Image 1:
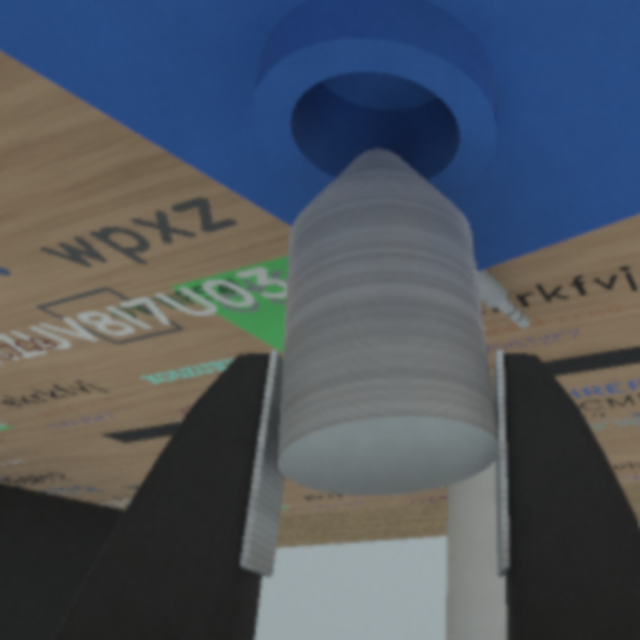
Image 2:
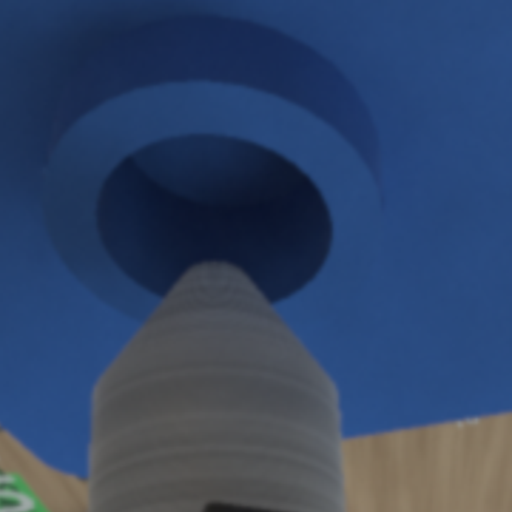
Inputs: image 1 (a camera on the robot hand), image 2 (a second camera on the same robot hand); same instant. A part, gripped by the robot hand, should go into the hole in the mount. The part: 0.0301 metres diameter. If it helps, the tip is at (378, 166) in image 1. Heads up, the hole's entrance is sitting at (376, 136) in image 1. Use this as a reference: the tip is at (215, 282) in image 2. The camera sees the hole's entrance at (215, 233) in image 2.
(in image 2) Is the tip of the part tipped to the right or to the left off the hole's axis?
left

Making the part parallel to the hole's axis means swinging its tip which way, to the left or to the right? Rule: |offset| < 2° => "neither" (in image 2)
right

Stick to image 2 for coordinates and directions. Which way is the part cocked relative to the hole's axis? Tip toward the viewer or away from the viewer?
toward

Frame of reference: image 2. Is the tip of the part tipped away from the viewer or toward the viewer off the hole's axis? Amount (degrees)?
toward, 6°

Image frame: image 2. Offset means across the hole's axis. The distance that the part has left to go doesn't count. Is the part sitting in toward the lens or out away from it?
out

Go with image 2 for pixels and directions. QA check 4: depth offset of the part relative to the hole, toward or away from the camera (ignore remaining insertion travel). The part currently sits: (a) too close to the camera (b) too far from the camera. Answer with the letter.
b

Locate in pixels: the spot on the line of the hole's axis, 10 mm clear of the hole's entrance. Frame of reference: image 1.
(373, 178)

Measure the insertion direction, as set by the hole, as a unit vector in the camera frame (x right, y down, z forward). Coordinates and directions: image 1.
[0.00, -0.89, 0.46]

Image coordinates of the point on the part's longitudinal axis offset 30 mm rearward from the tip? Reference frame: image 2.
(218, 494)

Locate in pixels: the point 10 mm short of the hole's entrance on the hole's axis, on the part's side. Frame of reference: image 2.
(211, 290)

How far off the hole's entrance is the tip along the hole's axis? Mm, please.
7.7 mm

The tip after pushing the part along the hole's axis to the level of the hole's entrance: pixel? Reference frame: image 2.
(218, 239)

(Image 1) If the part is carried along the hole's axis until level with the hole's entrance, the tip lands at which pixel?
(381, 134)

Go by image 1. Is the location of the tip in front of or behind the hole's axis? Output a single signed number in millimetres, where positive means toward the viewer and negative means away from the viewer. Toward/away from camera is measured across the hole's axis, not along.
0.7
